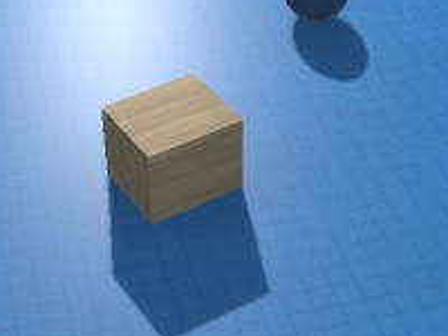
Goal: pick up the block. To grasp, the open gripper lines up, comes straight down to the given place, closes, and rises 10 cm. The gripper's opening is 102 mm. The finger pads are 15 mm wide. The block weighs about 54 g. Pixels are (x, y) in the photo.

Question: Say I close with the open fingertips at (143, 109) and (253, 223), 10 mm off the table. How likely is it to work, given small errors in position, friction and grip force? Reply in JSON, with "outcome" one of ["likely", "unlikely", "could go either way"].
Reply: {"outcome": "likely"}
